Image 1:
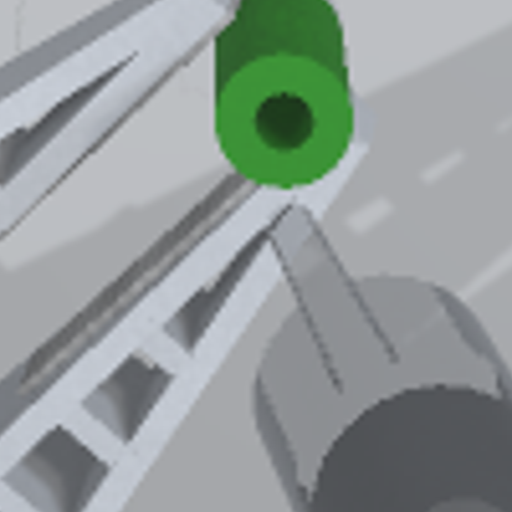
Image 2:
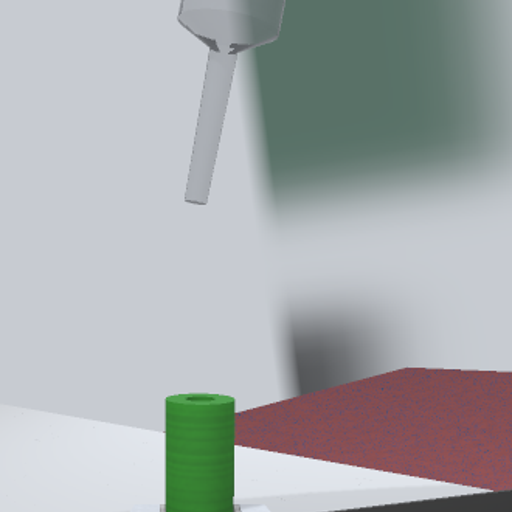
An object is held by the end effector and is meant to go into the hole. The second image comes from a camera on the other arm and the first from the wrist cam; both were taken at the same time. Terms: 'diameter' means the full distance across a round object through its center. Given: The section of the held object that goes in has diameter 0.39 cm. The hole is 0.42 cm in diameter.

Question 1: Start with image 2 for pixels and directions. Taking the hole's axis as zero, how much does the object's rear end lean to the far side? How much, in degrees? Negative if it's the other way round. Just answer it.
5
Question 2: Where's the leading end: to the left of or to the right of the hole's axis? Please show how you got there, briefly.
Leading end at (195, 202), hole at (200, 398)
Gap along the axis ≈ 27.2 mm
Pushed straight in, it lands at (193, 397)
Its miss has a component of 6.5 px left
Scale that way ≈ 7.12 px/mm
Offset = 6.5 / 7.12 = 0.9 mm
Final answer: left
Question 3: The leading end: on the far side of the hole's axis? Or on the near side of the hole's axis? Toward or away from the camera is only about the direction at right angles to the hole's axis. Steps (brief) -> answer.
Image 2: leading end at (195, 202), hole at (200, 398)
Image 1: leading end at (290, 227), hole at (284, 122)
Let g be the gap along the axis, d the offset away from image 2's camera, and s the offset to the right in image 2
s ≈ -0.9 mm
In image 2 it looks 26.9 mm out along the axis: 0.99 g + 0.16 d = 26.9
In image 1 it looks 0.0 mm across the axis (right is positive): 0.77 d + 0.64 s = 0.0
Solving: g = 27.1 mm, d = 0.7 mm
Final answer: far side
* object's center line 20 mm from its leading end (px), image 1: (360, 360)
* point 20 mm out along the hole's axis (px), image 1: (289, 209)
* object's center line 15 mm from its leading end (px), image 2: (215, 93)
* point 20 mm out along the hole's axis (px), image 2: (201, 255)
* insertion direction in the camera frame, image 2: [0.00, 0.99, 0.13]
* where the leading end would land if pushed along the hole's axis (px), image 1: (283, 105)
